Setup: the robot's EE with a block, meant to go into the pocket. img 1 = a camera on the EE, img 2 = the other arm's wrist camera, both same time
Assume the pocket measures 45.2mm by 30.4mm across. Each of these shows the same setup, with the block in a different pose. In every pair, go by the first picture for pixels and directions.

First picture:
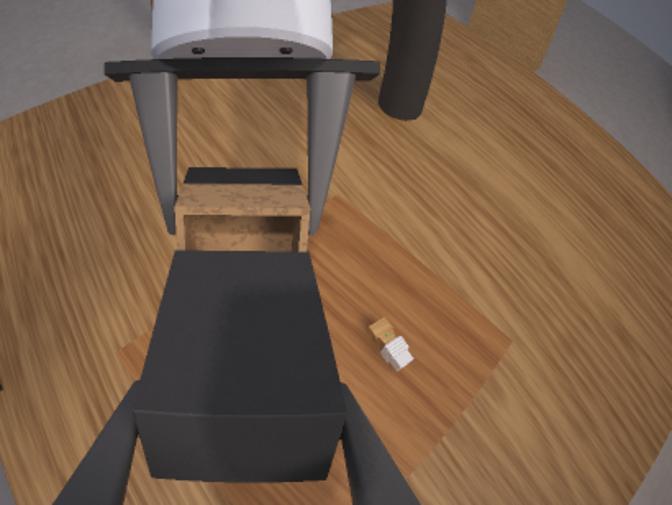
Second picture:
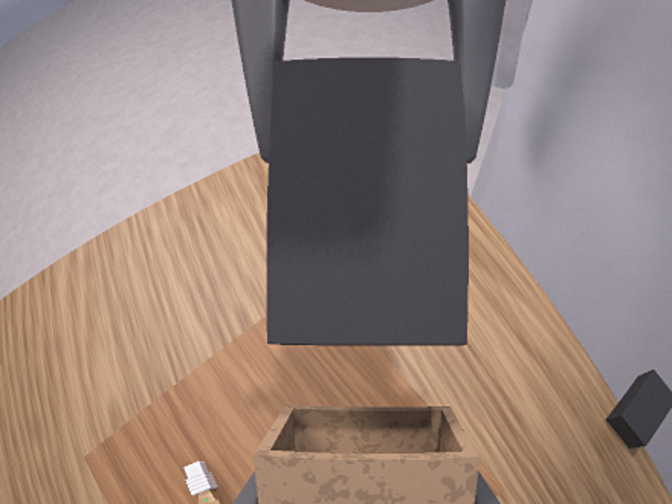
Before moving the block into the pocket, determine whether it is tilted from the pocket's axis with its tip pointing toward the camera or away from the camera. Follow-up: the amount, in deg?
0 degrees
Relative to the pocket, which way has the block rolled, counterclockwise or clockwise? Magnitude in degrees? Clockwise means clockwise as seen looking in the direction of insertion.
0 degrees
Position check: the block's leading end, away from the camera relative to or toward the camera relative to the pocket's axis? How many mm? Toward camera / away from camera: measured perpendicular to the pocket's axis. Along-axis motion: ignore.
0 mm
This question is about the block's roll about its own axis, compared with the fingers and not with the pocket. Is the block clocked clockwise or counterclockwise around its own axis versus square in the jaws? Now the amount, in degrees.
0 degrees

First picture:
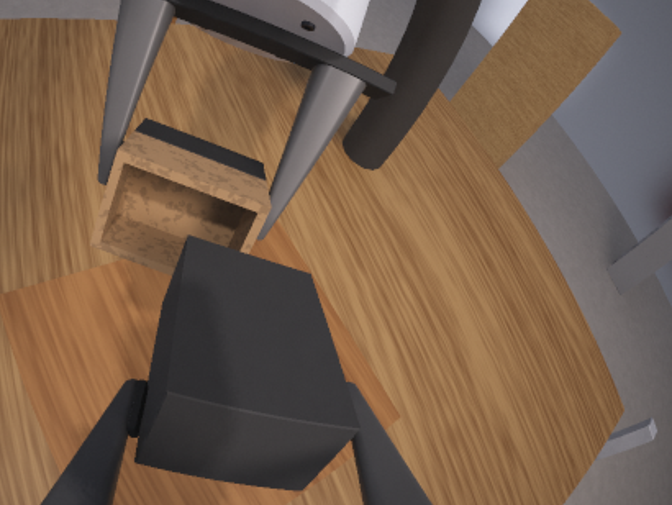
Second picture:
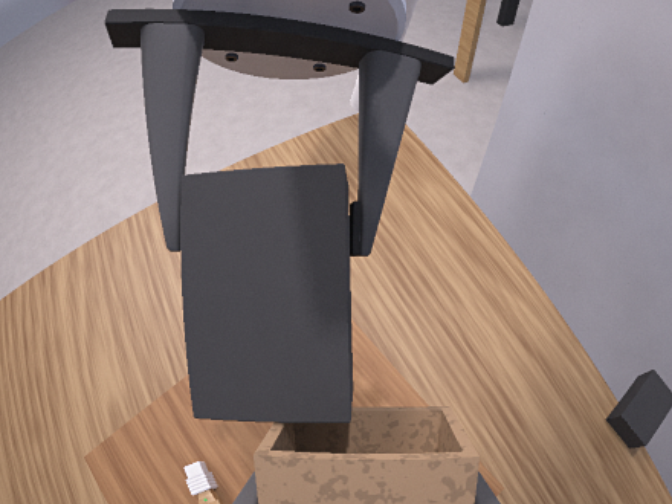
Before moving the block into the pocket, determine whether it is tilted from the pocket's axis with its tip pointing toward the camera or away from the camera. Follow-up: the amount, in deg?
Away, 1 degree
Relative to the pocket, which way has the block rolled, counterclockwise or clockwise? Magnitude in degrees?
Counterclockwise, 1 degree
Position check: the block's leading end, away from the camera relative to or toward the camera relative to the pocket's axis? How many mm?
Away, 20 mm
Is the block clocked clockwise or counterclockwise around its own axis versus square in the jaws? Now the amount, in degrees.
Clockwise, 21 degrees

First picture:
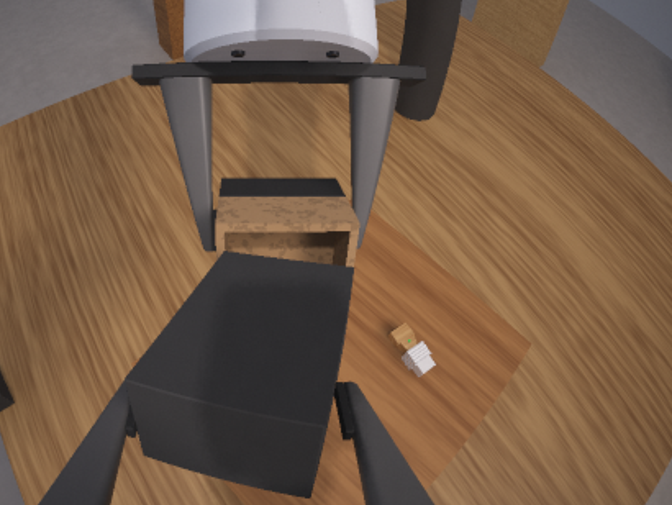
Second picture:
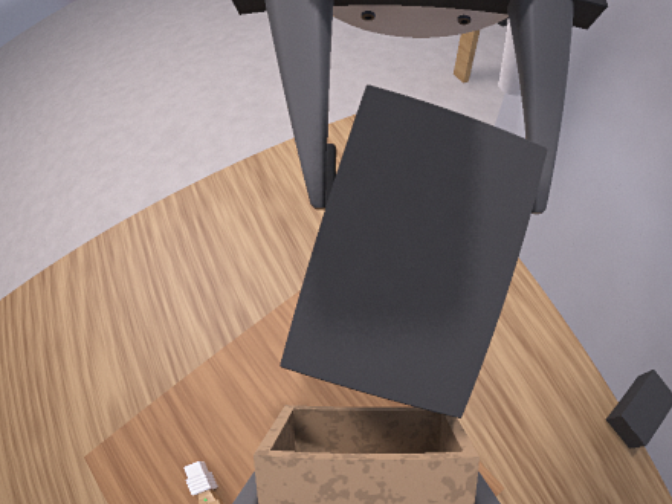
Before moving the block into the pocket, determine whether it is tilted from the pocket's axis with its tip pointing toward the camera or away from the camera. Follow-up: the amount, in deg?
Away, 6 degrees
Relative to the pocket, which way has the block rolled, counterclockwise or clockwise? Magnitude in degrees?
Counterclockwise, 1 degree
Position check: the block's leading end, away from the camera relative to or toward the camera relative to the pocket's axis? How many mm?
Away, 2 mm
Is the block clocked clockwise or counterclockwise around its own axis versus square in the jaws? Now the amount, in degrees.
Counterclockwise, 1 degree

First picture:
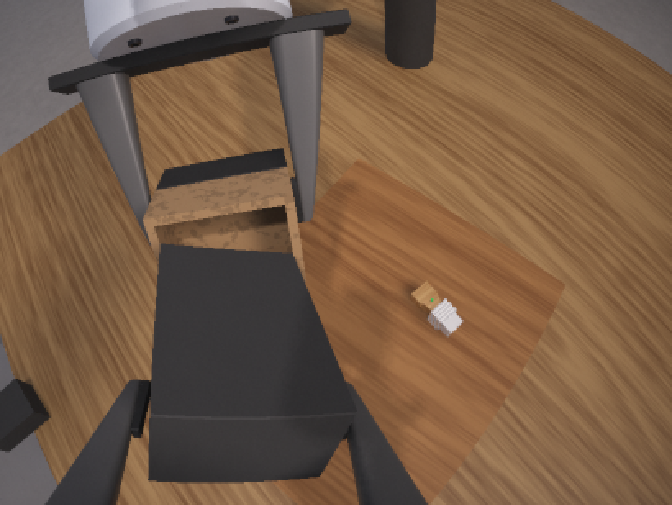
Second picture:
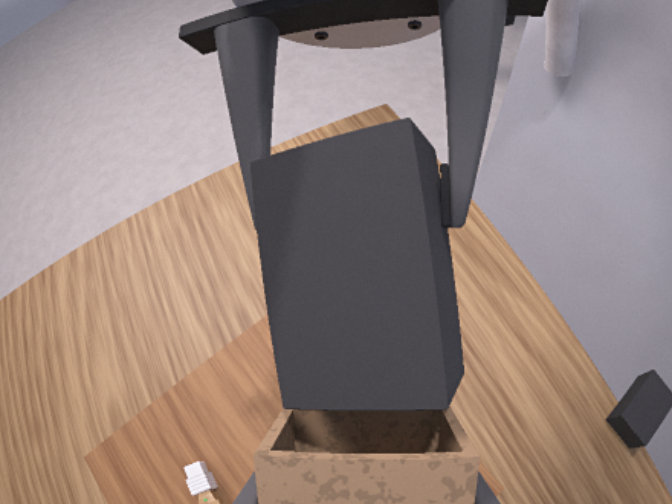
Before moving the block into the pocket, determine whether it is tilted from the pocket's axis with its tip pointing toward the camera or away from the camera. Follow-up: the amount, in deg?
Away, 2 degrees
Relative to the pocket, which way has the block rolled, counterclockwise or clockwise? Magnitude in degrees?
Clockwise, 20 degrees
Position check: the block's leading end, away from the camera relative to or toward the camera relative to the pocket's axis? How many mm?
Away, 8 mm
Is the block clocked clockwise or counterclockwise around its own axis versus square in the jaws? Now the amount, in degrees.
Clockwise, 9 degrees
